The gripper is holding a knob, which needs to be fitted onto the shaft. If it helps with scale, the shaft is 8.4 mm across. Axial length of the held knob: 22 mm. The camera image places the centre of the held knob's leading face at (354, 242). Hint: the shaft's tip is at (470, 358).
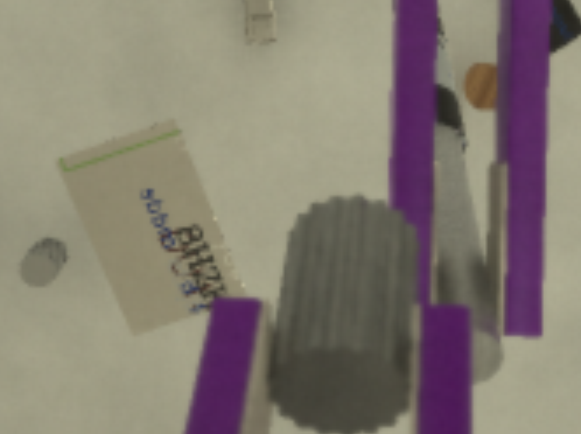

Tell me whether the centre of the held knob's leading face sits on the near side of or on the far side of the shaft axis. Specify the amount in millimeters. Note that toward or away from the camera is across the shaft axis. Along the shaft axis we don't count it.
20.0 mm to the near side
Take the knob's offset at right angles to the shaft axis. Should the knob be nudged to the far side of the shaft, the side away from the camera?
Yes
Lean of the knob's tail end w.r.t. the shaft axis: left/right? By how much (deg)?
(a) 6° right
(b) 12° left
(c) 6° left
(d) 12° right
c
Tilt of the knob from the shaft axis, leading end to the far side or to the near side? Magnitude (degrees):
13° to the near side
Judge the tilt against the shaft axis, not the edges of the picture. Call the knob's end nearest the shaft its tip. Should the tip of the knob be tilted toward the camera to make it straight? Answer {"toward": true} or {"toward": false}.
{"toward": false}
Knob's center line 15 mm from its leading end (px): (344, 341)
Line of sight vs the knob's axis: 45°
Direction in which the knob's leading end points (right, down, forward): [0.02, -0.66, 0.75]
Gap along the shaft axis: 2.0 mm
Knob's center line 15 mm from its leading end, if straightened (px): (355, 316)
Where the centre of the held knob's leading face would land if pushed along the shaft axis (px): (354, 233)
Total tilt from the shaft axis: 14°
